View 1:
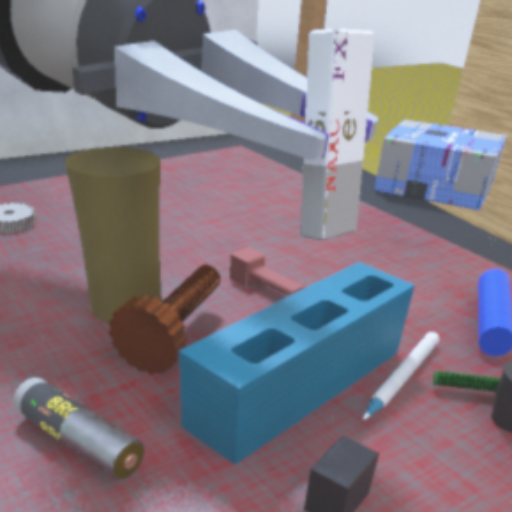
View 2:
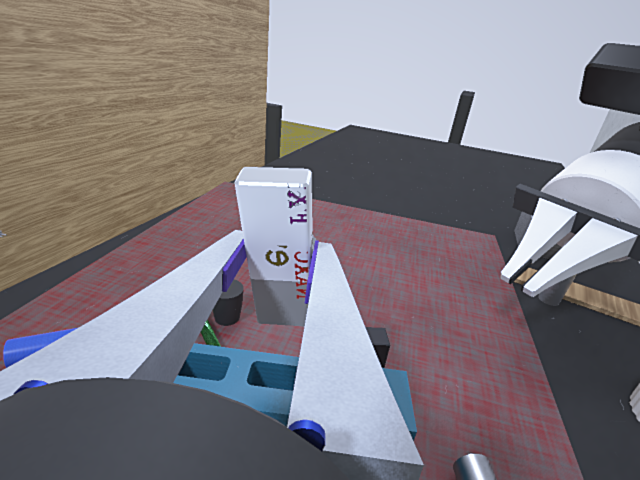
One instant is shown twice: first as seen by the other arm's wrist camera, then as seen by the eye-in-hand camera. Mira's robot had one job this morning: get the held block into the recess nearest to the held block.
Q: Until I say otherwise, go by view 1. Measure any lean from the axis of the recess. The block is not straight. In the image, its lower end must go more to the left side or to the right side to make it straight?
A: left
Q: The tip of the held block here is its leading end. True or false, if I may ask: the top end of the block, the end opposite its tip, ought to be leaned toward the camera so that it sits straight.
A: True
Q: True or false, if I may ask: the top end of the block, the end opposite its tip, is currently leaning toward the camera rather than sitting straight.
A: False
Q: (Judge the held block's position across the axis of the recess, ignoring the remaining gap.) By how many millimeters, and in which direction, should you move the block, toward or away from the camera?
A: 2.3 mm away from the camera
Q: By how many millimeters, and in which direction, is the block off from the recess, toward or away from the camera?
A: 2.3 mm toward the camera
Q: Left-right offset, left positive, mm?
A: 1.4 mm
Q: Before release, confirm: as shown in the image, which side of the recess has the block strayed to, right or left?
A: Left
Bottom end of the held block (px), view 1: (328, 233)
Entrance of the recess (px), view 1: (319, 314)
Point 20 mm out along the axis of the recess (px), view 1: (325, 274)
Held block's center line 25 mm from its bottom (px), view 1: (333, 168)
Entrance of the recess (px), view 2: (276, 375)
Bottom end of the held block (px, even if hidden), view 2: (286, 315)
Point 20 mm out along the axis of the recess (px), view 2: (278, 346)
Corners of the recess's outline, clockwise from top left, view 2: (252, 360), (305, 367), (301, 392), (245, 384)
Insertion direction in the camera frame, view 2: [-0.10, 0.87, 0.47]
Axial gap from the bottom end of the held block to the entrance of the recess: 39.2 mm
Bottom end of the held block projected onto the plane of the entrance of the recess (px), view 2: (281, 376)
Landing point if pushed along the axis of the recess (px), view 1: (316, 316)
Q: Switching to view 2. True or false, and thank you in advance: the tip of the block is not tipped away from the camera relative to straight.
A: False
